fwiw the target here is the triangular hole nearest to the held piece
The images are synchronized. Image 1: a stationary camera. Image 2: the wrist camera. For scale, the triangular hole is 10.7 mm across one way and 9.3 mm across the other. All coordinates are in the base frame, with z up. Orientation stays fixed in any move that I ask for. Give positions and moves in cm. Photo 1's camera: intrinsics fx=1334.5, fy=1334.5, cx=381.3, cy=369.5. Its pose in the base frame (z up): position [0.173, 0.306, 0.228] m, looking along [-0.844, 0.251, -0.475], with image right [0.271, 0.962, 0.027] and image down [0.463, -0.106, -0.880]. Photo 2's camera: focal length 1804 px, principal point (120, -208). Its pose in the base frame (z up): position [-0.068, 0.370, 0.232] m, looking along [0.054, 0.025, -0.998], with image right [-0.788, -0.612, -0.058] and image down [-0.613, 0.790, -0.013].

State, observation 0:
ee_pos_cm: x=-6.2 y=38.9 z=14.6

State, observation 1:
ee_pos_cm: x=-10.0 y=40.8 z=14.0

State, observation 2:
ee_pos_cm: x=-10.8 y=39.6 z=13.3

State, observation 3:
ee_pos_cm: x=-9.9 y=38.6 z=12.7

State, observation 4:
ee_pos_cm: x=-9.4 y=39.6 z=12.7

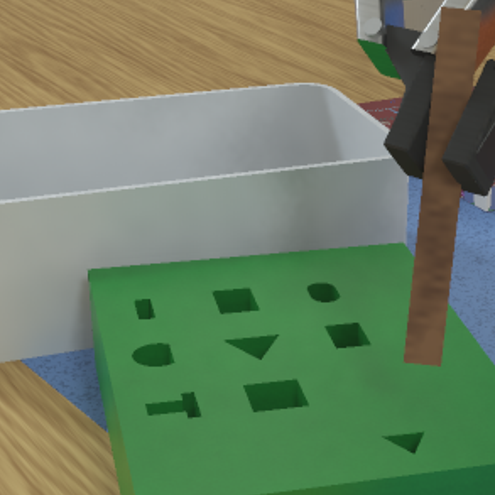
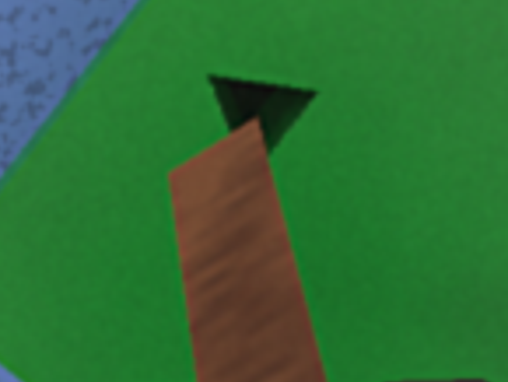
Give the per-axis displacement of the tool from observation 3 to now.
x=0.5 y=1.0 z=0.0
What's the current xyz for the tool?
x=-9.4 y=39.6 z=12.7
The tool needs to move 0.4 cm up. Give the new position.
x=-9.4 y=39.6 z=13.1
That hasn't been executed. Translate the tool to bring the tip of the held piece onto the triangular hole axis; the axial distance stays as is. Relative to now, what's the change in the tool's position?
x=-0.2 y=-0.2 z=0.0
